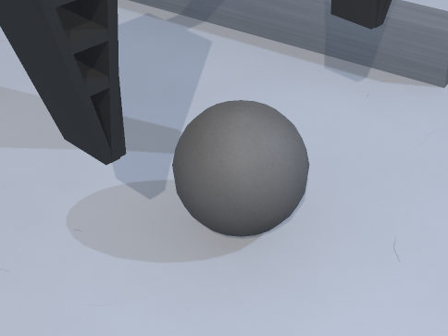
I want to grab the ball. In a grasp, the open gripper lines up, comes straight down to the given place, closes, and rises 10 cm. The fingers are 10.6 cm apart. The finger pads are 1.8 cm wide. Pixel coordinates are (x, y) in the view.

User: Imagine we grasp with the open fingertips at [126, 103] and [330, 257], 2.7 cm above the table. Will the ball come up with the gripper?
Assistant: Yes.
